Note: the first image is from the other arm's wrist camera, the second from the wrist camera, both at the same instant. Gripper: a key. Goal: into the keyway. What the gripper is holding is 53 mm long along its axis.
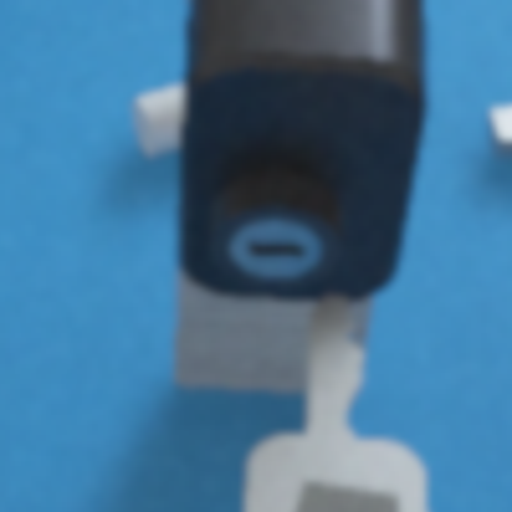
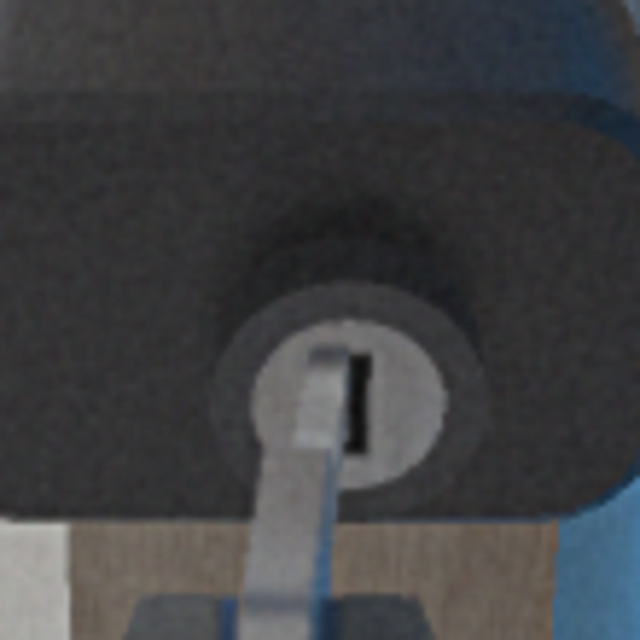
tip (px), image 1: (336, 301)
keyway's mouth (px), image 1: (275, 249)
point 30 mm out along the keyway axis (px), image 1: (270, 407)
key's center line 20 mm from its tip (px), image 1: (336, 403)
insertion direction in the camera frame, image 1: [0.05, -0.80, 0.60]
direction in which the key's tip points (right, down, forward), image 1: [0.05, -0.75, 0.66]
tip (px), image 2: (330, 362)
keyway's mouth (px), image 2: (348, 405)
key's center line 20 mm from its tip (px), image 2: (310, 516)
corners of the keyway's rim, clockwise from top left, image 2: (327, 353), (371, 353), (369, 457), (325, 457)
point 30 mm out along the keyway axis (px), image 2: (357, 635)
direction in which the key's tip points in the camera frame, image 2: [0.08, -0.52, 0.85]
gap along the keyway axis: 11 mm
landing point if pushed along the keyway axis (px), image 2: (327, 289)
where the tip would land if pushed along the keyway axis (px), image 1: (337, 246)

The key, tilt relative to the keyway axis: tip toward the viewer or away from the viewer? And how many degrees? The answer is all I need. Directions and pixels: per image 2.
toward, 0.1°

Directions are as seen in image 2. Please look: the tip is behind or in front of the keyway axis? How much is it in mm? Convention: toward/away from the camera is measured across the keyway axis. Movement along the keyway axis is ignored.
in front, 10 mm

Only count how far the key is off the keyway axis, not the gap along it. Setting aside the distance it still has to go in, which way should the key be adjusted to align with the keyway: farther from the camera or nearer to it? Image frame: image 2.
Farther

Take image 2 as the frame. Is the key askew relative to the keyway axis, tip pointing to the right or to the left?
right

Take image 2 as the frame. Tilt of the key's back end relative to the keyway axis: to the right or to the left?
left
